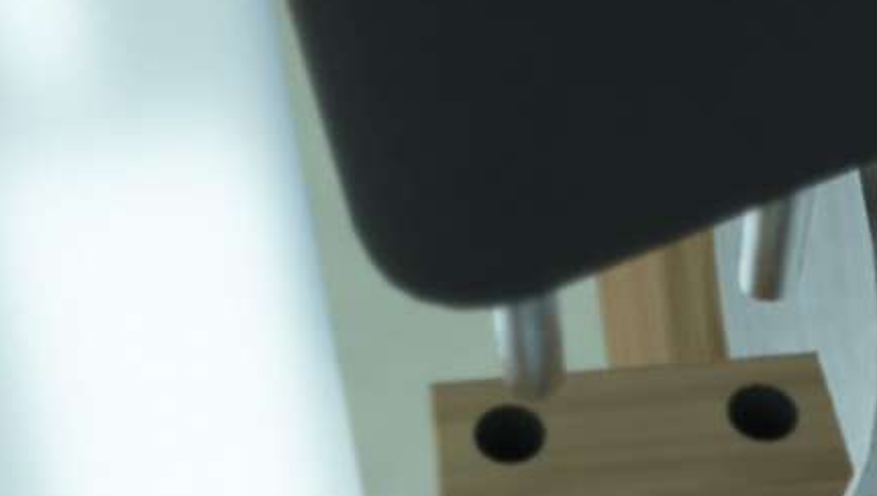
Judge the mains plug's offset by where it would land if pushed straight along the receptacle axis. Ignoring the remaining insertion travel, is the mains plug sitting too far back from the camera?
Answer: Yes.
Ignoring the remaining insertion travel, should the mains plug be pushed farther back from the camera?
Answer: No.
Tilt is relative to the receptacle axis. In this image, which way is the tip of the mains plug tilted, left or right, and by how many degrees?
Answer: Right, 5 degrees
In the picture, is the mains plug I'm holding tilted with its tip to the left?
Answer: No
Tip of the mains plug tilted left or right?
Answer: Right
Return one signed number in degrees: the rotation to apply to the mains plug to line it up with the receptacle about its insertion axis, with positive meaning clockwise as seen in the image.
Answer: 18
